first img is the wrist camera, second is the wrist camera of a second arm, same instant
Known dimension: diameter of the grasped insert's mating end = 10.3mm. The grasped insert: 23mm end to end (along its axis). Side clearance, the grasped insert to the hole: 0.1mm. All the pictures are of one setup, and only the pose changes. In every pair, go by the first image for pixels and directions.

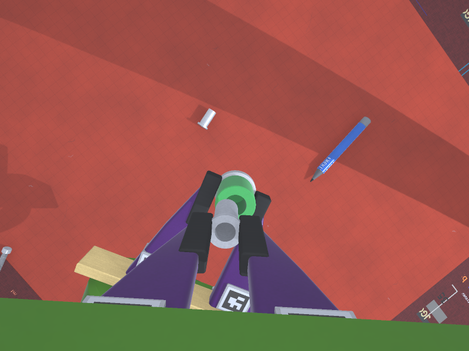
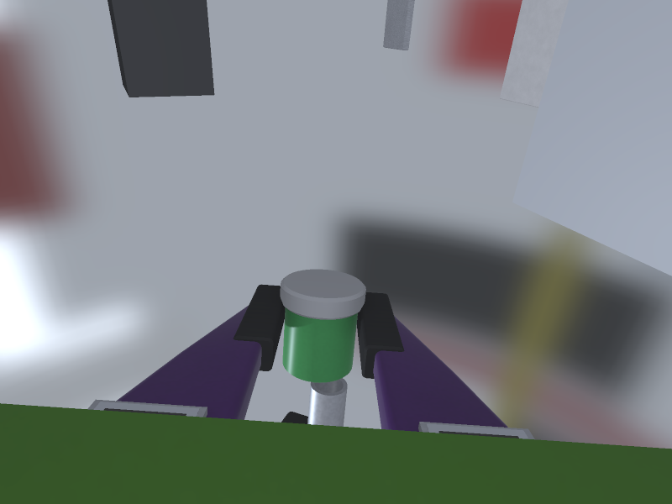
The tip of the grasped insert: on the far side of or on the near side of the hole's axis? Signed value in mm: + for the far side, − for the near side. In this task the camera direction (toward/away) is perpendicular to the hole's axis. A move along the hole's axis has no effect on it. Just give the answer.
0

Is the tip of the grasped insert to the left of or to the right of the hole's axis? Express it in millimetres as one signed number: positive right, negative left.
-4

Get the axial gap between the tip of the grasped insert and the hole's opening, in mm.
5

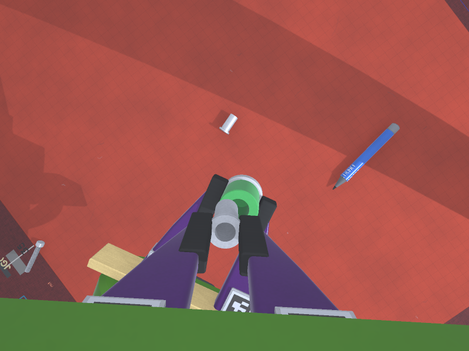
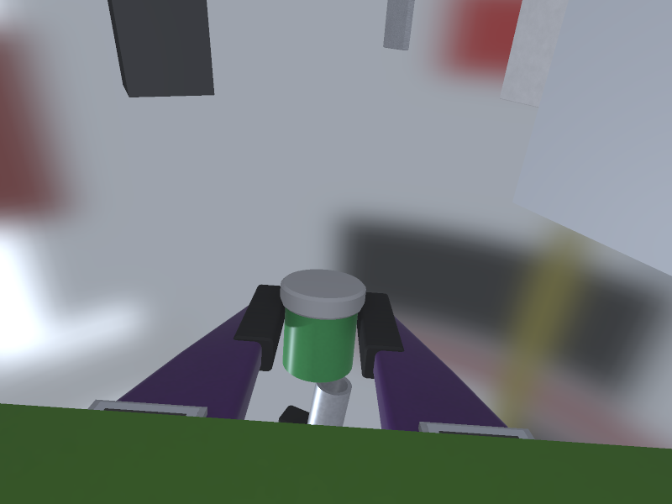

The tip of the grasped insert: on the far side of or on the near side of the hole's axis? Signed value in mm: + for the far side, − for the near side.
-1

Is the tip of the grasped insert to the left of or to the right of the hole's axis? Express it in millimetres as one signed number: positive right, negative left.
-5

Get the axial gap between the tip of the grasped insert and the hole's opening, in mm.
6

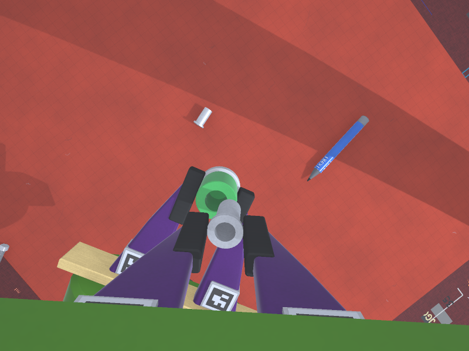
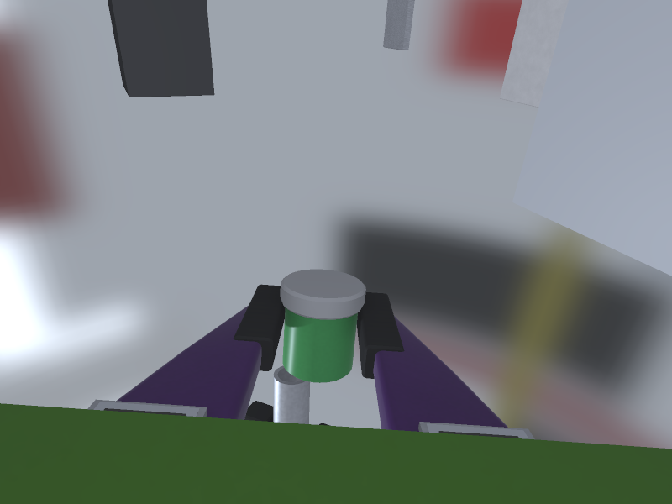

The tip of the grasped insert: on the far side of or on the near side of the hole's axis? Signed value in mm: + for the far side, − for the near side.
2

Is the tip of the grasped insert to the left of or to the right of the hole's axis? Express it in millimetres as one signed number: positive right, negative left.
7

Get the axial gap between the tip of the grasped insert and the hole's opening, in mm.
4

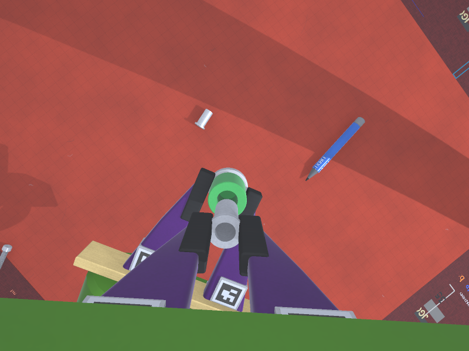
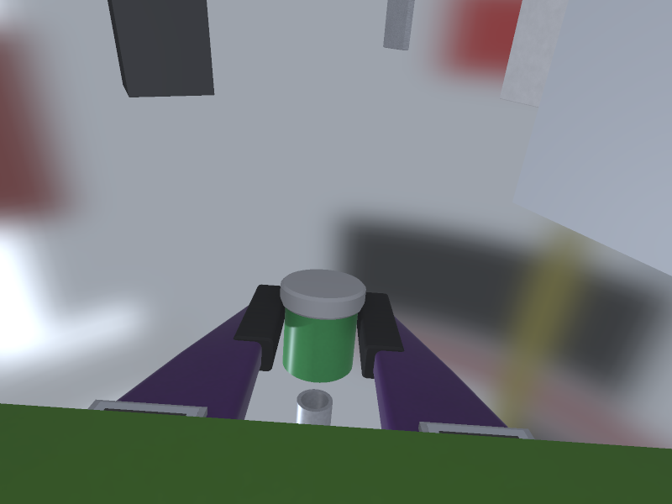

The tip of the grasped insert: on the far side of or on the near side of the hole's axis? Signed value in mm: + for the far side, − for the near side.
0

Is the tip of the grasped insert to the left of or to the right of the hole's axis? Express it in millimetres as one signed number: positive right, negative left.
0

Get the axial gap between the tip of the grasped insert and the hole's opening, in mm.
12
